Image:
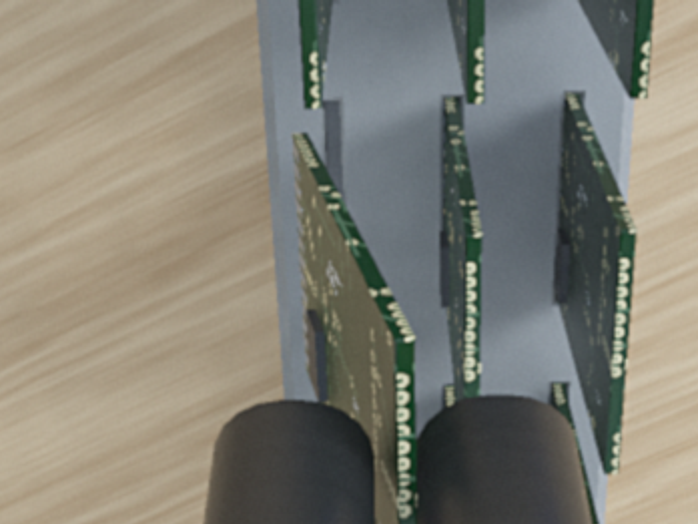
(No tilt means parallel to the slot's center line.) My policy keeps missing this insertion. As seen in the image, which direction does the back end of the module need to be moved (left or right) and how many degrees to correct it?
Left, 11 degrees
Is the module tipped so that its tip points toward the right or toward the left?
Its tip points toward the left.
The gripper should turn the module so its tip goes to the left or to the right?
So the tip goes to the right.
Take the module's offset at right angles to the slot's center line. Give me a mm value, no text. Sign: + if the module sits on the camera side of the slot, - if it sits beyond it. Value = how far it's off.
5.1
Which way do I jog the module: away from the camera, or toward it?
away
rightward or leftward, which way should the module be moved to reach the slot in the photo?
rightward
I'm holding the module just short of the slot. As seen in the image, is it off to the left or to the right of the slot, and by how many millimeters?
To the left, 3.0 mm
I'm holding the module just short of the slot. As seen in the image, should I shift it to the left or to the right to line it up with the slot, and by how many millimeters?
To the right, 3.0 mm
